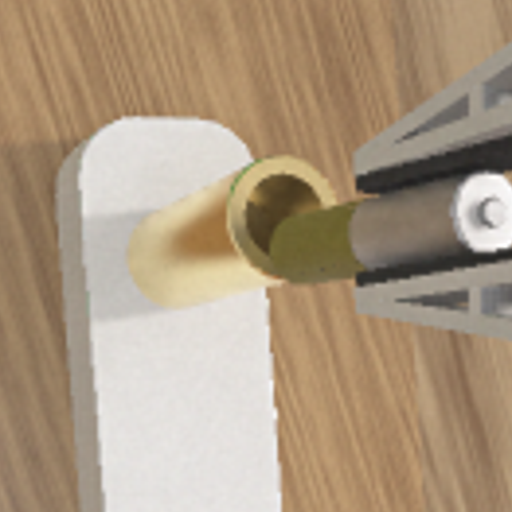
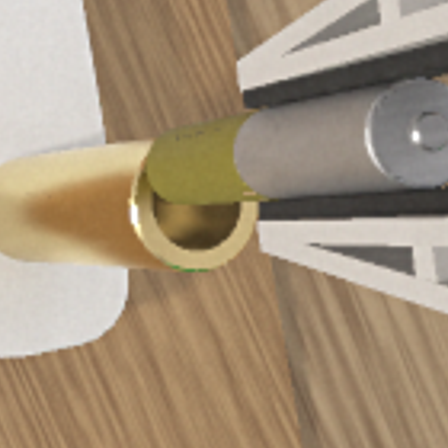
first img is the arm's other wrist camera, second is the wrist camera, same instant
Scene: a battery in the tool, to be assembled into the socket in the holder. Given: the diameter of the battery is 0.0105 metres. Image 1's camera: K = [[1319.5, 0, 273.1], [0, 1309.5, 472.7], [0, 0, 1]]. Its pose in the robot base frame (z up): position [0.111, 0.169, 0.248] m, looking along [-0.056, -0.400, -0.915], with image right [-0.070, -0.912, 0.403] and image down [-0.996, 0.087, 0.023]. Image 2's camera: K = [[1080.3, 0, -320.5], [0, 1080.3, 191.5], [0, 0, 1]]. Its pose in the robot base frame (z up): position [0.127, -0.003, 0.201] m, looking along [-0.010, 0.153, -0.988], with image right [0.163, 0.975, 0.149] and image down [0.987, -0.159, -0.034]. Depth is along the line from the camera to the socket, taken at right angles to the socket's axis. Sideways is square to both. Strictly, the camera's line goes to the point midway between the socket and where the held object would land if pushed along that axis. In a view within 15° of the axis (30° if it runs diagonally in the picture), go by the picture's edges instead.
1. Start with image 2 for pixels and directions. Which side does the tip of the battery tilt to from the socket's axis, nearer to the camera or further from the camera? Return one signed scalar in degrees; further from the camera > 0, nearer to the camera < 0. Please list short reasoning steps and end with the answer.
Tip at [183, 166]
30 mm back along its center line: [327, 146]
If it were straight, that would be at [356, 149]
The difference has a component of 28.0 px nearer to the camera
At about 8.51 px/mm, that's 28.0 / 8.51 = 3.3 mm
Its rear end leans asin(3.3 / 30) = 6° that way, so its tip points further from the camera
Answer: 6
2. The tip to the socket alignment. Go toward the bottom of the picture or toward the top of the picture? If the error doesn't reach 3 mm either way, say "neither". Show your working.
Tip at [183, 166], socket at [196, 202]
Gap along the axis ≈ 0.7 mm
Pushed straight in, it lands at [180, 166]
Its miss has a component of 37.0 px toward the top of the picture
Scale that way ≈ 7.49 px/mm
Offset = 37.0 / 7.49 = 4.9 mm
Answer: Down
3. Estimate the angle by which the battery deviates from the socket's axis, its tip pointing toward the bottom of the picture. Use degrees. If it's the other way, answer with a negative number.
1
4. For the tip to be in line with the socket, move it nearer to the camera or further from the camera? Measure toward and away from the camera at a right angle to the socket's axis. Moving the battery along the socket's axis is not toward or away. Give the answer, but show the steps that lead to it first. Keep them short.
Image 2: tip at [183, 166], socket at [196, 202]
Image 1: tip at [299, 250], socket at [285, 217]
Let g be the gap along the axis, d the offset away from image 2's camera, and s the offset downward in image 2
s ≈ -4.9 mm
In image 2 it looks -1.4 mm out along the axis: 0.56 g + 0.83 d + 0.02 s = -1.4
In image 1 it looks 0.2 mm out along the axis: 0.44 g - 0.82 d + 0.36 s = 0.2
Solving: g = 0.7 mm, d = -2.0 mm
Answer: Further
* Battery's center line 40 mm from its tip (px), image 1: [468, 217]
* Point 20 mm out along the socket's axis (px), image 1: [346, 194]
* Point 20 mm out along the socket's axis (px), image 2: [304, 198]
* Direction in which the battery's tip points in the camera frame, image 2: [-0.04, 0.05, 1.00]
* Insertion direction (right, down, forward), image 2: [-0.15, 0.03, 0.99]
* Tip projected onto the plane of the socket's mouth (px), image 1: [297, 251]
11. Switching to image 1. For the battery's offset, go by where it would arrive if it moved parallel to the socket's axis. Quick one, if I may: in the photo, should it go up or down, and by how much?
Up, 5.3 mm
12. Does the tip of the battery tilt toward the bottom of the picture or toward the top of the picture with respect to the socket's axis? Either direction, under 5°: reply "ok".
ok
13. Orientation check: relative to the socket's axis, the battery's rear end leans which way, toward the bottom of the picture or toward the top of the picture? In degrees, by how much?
Down, 3°
